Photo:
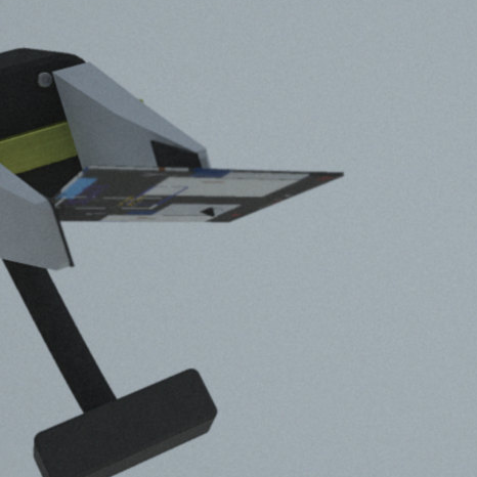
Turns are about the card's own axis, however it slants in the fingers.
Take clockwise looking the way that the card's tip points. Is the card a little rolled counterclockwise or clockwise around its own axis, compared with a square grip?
counterclockwise

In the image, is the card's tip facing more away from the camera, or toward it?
toward
